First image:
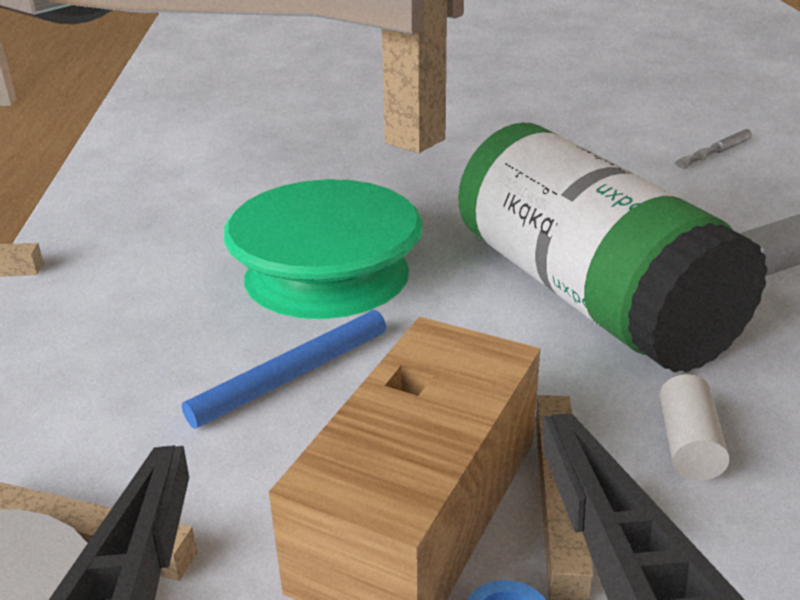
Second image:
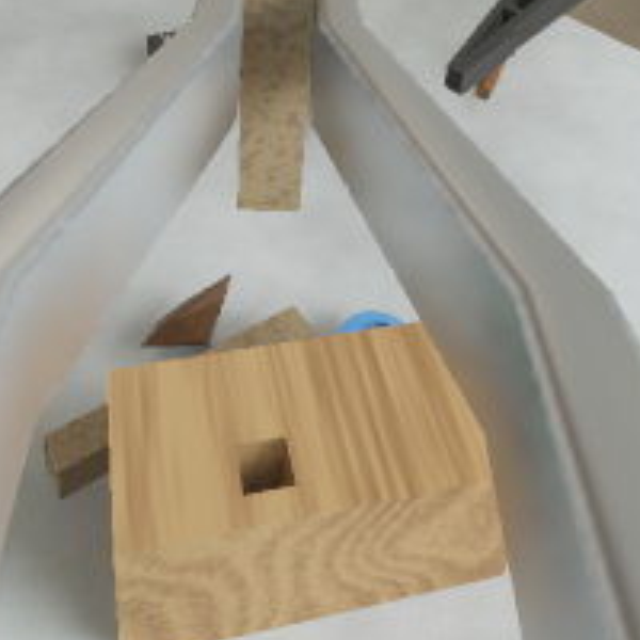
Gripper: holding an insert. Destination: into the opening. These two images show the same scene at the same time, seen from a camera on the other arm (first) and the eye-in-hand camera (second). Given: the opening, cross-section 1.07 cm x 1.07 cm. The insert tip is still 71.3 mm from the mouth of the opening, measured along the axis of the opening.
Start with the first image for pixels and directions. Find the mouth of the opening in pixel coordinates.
[409, 380]
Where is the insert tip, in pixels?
[415, 142]
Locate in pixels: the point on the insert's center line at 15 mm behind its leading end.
[414, 80]
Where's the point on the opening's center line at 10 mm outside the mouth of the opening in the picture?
[409, 351]
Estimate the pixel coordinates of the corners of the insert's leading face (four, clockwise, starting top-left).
[384, 143], [411, 130], [445, 140], [419, 154]
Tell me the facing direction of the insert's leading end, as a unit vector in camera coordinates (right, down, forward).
[0.02, 0.84, 0.54]
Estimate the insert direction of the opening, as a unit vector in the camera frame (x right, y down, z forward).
[0.02, 0.84, 0.54]
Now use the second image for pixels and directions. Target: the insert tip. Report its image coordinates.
[269, 190]
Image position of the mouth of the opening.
[264, 465]
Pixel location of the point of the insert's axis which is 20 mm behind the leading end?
[274, 94]
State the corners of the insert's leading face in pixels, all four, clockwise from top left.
[240, 168], [299, 170], [299, 213], [236, 211]
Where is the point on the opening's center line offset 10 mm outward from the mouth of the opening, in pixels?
[266, 433]
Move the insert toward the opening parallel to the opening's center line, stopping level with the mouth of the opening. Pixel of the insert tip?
[255, 458]
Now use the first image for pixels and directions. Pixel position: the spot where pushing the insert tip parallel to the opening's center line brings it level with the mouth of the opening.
[417, 378]
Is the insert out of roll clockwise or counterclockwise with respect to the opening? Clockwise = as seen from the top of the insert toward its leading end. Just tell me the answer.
Clockwise
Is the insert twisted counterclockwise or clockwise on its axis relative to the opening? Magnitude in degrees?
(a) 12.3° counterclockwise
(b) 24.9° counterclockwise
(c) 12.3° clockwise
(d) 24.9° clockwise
c
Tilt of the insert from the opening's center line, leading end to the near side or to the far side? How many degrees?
0.0°
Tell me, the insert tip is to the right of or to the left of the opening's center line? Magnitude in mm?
2.3 mm right
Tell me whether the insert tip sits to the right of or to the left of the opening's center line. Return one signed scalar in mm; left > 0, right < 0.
-2.3
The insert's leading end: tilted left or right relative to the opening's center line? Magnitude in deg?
0.0°
